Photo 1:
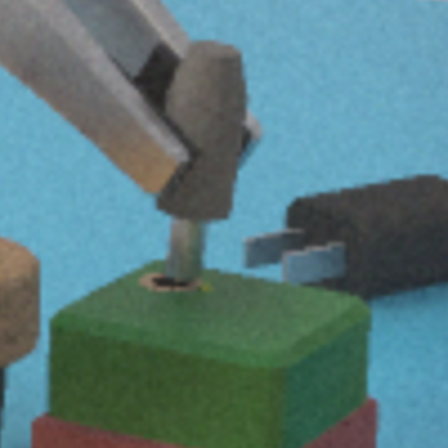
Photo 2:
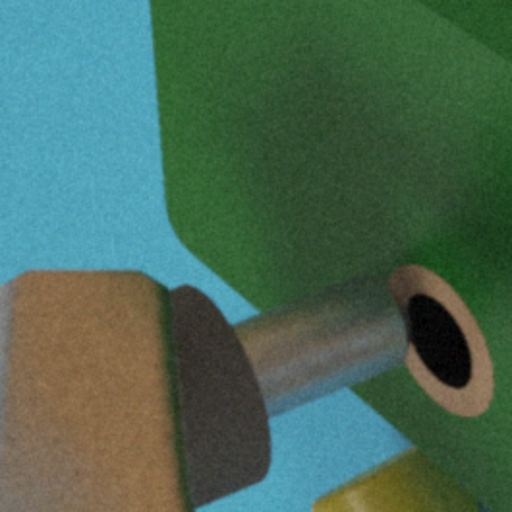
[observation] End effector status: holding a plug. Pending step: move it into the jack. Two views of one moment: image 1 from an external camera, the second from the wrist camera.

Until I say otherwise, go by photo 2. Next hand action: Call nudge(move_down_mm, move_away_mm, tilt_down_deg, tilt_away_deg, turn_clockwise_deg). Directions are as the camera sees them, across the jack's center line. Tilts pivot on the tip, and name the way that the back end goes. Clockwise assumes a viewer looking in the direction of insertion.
nudge(2.5, -0.8, 6, -4, 0)
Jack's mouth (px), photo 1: (170,282)
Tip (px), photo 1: (182,278)
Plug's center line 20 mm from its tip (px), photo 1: (200,149)
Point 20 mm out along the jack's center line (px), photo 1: (175,149)
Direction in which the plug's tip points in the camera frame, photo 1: [-0.15, 0.92, 0.36]
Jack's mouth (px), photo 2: (439,341)
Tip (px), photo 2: (392,314)
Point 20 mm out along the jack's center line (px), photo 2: (140,503)
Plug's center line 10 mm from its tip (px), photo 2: (235,377)
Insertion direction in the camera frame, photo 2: [0.83, -0.42, 0.36]
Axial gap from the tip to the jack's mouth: 1.3 mm
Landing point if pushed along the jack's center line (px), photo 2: (411,304)
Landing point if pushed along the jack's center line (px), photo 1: (181,286)
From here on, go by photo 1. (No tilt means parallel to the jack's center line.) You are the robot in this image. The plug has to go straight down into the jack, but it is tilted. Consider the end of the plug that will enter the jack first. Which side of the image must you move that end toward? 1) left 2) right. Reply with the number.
2
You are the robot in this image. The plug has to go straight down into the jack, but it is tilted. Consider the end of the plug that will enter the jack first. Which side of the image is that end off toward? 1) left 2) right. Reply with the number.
1
